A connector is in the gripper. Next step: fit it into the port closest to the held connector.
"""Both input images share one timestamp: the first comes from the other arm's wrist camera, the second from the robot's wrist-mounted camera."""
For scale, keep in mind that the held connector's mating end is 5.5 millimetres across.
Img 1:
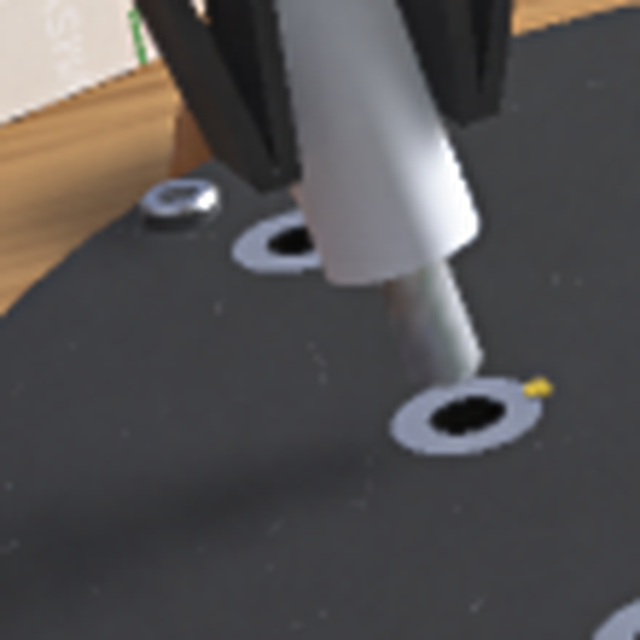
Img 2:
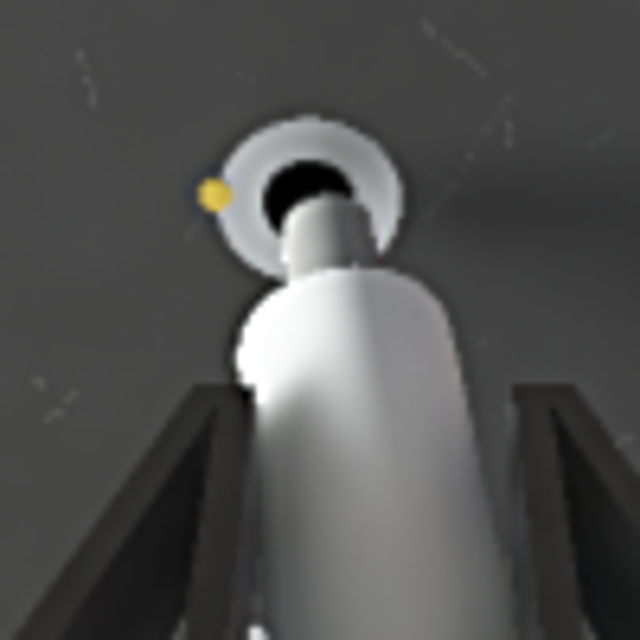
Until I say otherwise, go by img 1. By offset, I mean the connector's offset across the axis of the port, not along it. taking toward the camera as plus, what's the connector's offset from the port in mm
+1.3 mm
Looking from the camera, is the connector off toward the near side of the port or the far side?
Near side
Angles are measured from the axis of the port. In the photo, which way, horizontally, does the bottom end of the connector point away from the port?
Right
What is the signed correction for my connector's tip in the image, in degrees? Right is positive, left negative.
-9°
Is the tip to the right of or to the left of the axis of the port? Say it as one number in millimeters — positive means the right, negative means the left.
-0.7
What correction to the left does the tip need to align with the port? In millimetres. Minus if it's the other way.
-0.7
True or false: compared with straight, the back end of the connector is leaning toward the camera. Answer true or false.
false
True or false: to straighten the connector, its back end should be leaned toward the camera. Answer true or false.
true
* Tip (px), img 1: (450, 378)
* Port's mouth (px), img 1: (467, 416)
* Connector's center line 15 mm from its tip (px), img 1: (383, 200)
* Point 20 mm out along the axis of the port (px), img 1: (423, 181)
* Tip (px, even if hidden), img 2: (327, 222)
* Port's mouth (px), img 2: (309, 201)
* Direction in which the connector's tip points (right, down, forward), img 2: [-0.12, -0.46, 0.88]
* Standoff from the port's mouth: 4.1 mm
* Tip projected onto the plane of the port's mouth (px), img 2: (327, 189)
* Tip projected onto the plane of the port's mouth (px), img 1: (459, 425)
